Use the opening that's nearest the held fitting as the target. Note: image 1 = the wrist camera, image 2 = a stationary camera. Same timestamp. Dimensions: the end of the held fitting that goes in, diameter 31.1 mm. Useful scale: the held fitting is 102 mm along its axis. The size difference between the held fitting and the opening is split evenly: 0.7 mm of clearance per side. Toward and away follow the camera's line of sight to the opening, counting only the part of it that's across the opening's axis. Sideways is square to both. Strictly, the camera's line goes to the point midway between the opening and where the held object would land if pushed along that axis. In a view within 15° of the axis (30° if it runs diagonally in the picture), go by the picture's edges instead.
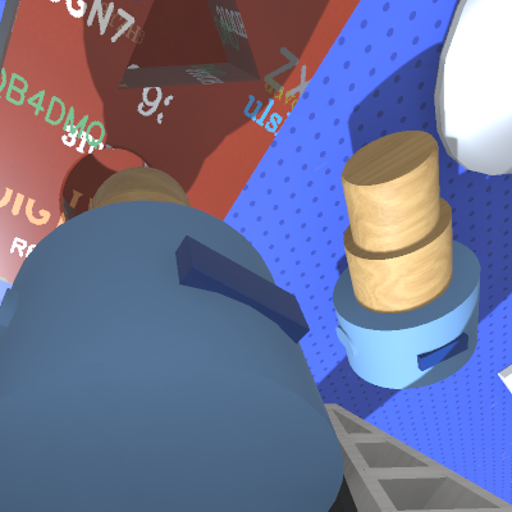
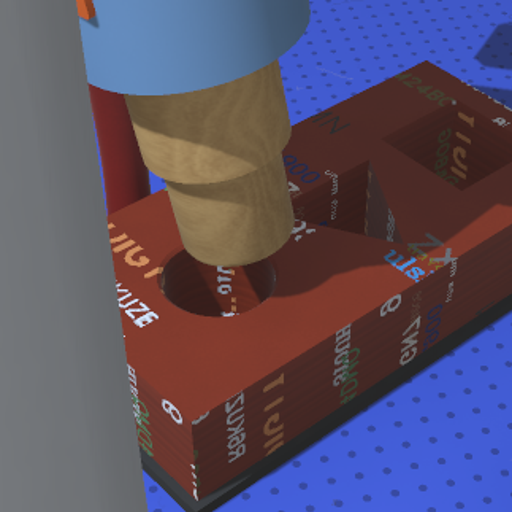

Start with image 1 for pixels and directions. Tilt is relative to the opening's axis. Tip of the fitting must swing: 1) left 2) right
1
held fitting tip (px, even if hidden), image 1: (140, 220)
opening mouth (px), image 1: (111, 204)
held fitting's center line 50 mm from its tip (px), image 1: (143, 312)
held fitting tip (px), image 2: (239, 232)
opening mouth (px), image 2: (218, 275)
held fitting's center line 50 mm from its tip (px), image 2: (198, 67)
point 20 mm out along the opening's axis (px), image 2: (215, 219)
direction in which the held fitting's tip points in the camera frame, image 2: [0.14, 0.71, 0.69]
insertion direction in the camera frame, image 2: [-0.04, 0.69, 0.72]
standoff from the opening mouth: 0.017 m
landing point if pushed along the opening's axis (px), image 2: (240, 278)
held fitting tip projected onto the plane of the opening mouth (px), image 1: (130, 199)
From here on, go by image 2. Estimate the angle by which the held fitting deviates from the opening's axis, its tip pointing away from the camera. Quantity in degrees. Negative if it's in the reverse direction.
-3
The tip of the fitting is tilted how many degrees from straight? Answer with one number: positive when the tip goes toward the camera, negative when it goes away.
+3°
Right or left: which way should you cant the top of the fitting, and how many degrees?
Right, 10 degrees
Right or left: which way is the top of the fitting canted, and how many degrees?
Left, 10 degrees
